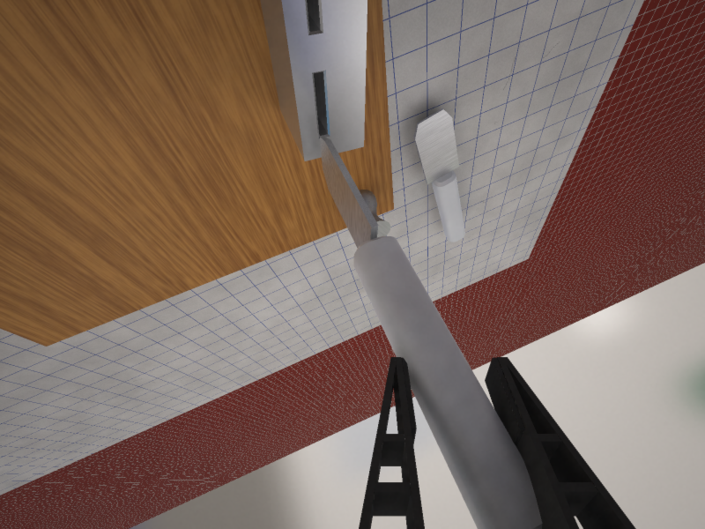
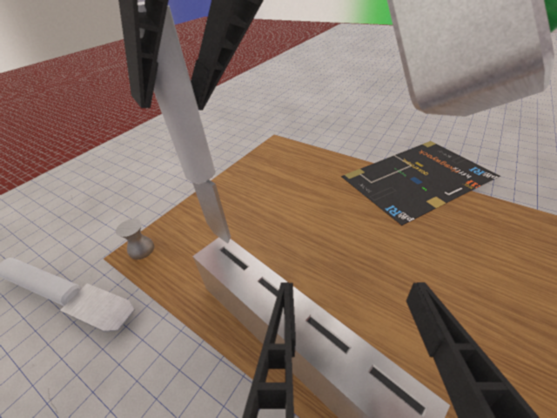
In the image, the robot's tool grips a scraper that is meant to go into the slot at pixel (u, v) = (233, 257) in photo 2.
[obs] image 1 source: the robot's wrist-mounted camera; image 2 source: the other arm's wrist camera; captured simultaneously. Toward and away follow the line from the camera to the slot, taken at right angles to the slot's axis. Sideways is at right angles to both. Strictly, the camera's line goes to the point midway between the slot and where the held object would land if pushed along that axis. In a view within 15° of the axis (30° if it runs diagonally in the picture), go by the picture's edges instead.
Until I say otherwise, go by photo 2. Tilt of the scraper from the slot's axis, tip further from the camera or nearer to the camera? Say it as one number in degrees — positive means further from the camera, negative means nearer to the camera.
-1

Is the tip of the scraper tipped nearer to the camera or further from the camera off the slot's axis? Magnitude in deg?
nearer, 1°

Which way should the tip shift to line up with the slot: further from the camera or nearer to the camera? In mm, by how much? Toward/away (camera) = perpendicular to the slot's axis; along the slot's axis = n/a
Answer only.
nearer, 14.8 mm

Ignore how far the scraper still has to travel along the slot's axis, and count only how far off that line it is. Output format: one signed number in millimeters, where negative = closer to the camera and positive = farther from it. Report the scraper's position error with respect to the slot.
14.8

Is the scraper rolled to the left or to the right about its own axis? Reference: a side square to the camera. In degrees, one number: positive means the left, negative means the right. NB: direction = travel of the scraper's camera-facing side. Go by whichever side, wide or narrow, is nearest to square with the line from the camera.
-26

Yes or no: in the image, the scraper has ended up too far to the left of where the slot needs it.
Yes

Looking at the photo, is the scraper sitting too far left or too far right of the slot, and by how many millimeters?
Too far left, 4.5 mm

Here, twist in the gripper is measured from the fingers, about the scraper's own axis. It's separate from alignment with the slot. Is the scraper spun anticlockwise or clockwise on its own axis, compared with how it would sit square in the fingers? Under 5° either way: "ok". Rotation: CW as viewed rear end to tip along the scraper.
ok
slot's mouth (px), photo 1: (321, 107)
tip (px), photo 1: (322, 153)
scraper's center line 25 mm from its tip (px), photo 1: (345, 196)
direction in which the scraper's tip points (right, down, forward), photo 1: [-0.37, -0.78, 0.51]
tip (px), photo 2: (221, 237)
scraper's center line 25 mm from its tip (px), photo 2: (212, 210)
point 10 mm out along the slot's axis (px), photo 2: (231, 247)
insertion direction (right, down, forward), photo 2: [0.06, 0.74, 0.67]
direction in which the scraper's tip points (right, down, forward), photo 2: [0.09, 0.75, 0.66]
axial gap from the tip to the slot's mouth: 6.0 mm
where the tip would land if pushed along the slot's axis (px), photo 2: (222, 243)
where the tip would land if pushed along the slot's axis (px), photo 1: (317, 144)

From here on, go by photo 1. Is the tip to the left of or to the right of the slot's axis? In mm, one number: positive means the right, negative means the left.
-8.2

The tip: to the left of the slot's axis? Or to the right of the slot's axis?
left

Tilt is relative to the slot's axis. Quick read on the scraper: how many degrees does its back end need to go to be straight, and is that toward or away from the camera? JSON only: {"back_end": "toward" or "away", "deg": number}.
{"back_end": "toward", "deg": 2}

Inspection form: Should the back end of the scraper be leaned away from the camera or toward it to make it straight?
The back end should be leaned 2° toward the camera.
